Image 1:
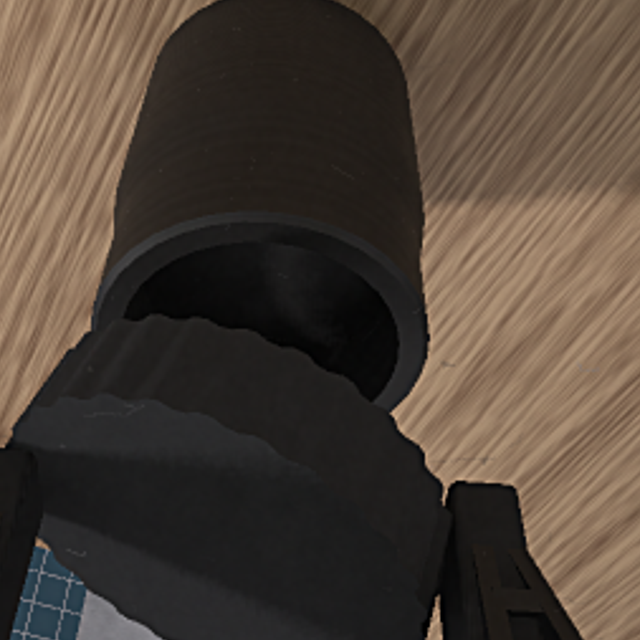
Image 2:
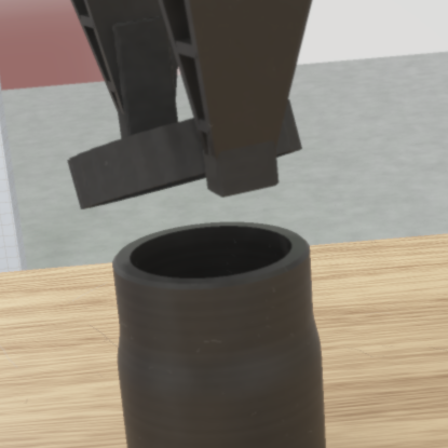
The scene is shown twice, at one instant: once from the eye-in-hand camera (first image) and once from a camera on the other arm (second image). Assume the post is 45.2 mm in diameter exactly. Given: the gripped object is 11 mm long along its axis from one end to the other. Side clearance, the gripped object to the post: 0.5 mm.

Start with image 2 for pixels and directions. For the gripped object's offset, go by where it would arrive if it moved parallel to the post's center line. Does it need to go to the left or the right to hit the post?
right
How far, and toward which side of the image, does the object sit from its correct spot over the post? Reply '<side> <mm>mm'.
left 2.9mm
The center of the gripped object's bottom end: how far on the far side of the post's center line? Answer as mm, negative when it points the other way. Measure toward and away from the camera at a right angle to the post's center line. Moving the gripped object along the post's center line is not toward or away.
-0.2
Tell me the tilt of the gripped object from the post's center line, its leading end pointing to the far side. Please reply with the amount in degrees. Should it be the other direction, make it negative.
-16
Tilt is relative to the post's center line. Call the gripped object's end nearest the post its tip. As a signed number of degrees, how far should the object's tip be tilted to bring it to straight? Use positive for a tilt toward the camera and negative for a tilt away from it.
-16°
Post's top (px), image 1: (259, 348)
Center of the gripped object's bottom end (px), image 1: (242, 470)
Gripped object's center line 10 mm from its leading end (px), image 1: (207, 545)
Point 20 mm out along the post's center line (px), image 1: (249, 478)
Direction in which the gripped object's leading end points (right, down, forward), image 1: [0.34, -0.54, 0.77]
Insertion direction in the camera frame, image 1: [0.02, -0.54, 0.84]
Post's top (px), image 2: (210, 250)
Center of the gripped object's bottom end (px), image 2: (191, 179)
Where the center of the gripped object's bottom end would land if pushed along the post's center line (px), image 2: (197, 251)
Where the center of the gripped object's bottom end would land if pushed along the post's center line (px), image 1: (252, 362)
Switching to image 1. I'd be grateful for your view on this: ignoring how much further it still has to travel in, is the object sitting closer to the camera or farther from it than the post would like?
farther
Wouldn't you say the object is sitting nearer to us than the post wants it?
No
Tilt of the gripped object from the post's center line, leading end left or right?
Right
